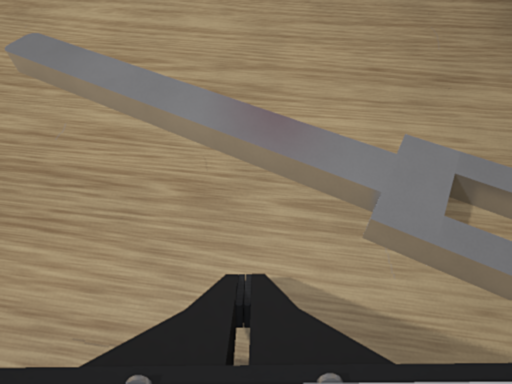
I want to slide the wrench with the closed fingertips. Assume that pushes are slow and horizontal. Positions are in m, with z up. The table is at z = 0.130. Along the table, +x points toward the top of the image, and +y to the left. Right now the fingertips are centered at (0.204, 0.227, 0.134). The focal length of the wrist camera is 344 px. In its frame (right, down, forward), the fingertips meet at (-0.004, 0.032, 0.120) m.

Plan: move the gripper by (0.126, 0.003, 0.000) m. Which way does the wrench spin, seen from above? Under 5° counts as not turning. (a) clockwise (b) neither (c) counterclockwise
c
